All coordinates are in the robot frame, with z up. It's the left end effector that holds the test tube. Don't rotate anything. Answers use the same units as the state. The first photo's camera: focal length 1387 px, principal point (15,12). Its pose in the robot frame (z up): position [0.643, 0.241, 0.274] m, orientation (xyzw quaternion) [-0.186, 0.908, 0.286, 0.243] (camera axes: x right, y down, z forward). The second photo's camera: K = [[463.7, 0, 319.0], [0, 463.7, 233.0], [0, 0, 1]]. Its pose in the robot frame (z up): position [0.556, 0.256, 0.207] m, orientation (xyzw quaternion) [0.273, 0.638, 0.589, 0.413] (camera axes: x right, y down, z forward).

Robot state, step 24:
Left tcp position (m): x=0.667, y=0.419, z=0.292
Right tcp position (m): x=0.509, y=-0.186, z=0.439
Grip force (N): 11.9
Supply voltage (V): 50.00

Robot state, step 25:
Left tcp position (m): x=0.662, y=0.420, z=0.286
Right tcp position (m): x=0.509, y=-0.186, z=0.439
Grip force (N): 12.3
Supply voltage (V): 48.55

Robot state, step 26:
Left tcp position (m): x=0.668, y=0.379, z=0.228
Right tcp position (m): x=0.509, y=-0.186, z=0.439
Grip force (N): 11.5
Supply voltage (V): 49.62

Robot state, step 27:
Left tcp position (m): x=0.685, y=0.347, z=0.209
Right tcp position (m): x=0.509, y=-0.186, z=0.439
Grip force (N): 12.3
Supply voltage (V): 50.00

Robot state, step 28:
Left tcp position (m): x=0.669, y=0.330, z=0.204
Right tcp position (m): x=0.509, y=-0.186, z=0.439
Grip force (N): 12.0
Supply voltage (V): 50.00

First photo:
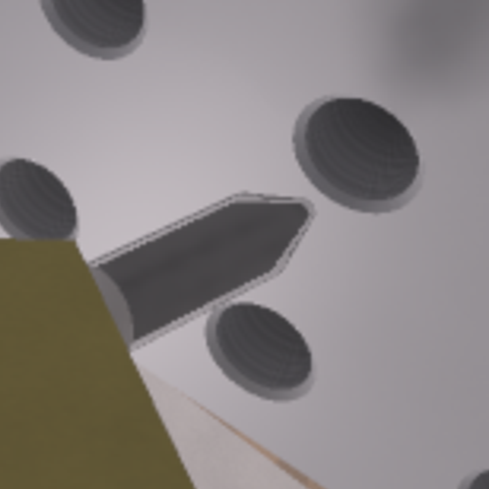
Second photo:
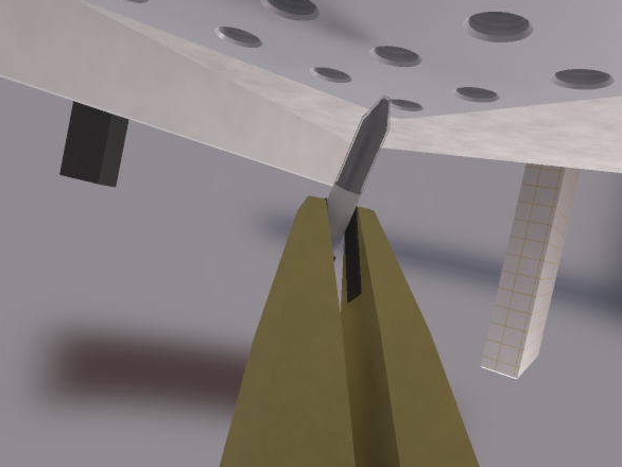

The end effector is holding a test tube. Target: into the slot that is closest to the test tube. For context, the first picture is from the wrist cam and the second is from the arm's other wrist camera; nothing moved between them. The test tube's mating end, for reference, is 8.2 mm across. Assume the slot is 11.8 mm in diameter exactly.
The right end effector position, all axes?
x=0.509, y=-0.186, z=0.439
